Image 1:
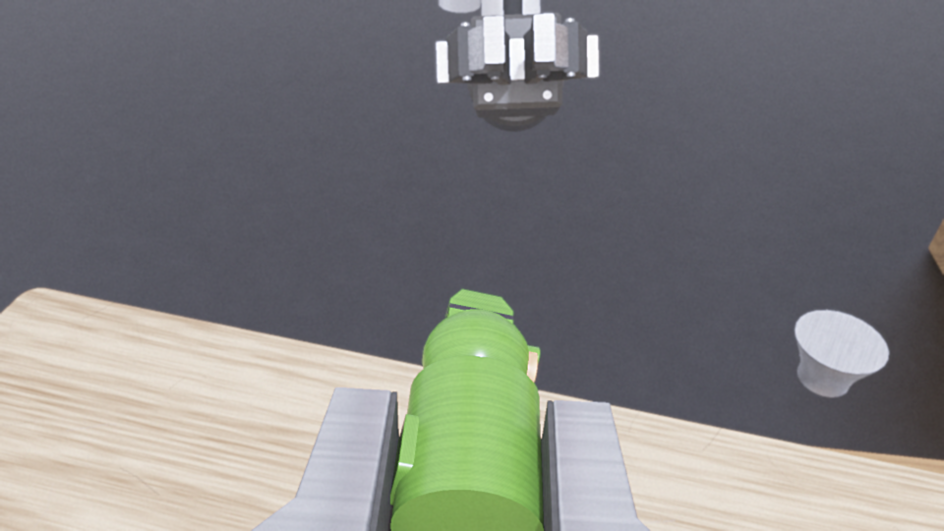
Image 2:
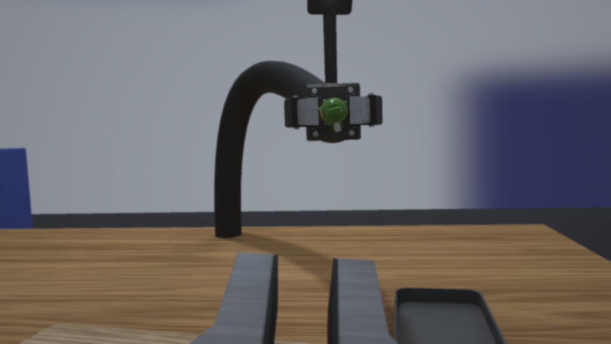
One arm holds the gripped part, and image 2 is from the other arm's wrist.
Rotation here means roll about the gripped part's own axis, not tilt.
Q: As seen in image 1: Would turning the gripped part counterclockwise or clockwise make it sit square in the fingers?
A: Counterclockwise
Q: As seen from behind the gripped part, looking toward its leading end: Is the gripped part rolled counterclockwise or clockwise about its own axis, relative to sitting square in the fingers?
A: Clockwise
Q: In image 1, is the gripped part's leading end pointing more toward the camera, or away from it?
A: Away
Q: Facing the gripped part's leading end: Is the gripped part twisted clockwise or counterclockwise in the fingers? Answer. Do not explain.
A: Counterclockwise
